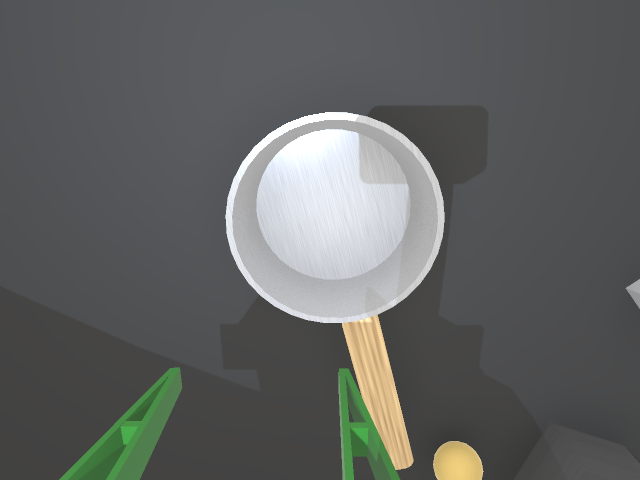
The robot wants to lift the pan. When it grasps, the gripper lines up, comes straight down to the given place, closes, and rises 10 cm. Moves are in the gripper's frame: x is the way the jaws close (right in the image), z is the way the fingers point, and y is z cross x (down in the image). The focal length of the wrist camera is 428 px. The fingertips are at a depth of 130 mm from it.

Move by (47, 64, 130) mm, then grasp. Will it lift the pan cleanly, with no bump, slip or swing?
No.
